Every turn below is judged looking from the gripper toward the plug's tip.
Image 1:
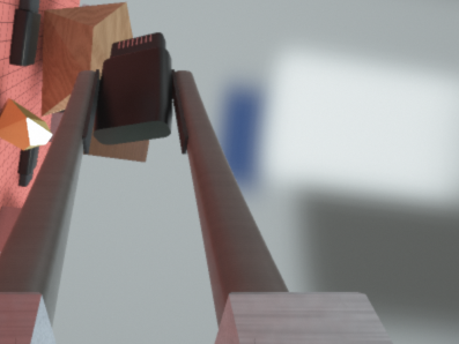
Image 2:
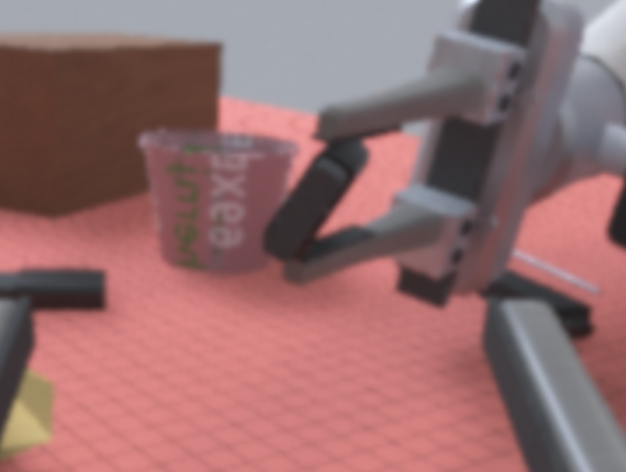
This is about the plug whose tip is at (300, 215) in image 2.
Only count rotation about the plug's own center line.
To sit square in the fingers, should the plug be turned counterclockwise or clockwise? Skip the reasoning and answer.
clockwise
